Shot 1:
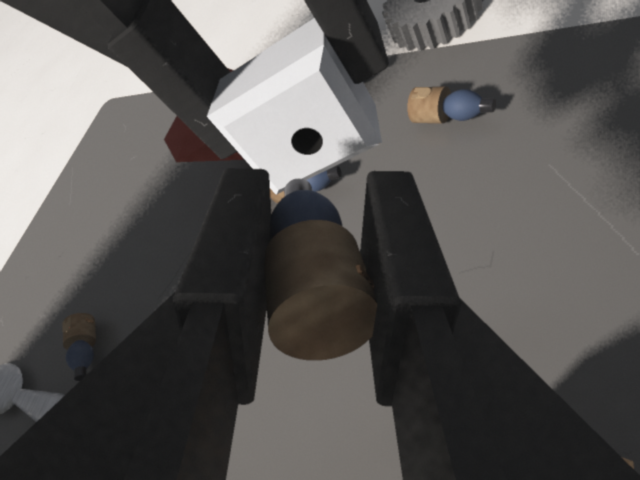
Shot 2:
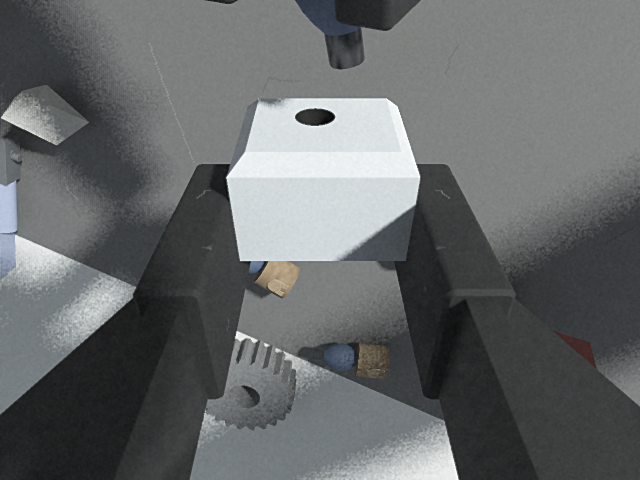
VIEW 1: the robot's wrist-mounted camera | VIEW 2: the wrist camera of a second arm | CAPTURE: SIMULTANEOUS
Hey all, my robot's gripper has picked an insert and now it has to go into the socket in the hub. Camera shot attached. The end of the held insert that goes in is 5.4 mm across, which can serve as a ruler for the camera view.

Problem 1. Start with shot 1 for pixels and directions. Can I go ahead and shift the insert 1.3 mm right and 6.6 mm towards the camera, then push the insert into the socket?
No. Swing the insert's rear end 8.0 degrees left and 7.5 degrees away from the camera, pivoting on its tip. Then make that move, and push it straight in.
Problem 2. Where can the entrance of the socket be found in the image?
(307, 141)
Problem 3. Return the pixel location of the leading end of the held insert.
(297, 189)
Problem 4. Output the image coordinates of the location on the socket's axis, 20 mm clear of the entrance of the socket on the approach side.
(304, 211)
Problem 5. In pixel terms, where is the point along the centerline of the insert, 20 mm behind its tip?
(311, 257)
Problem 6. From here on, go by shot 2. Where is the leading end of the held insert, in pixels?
(347, 62)
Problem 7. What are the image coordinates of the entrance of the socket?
(315, 116)
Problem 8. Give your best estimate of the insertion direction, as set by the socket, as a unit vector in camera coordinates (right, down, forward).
[0.00, 0.76, 0.65]
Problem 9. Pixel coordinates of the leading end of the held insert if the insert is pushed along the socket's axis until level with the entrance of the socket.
(345, 104)
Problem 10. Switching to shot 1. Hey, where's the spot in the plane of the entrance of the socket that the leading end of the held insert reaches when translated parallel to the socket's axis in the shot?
(299, 169)
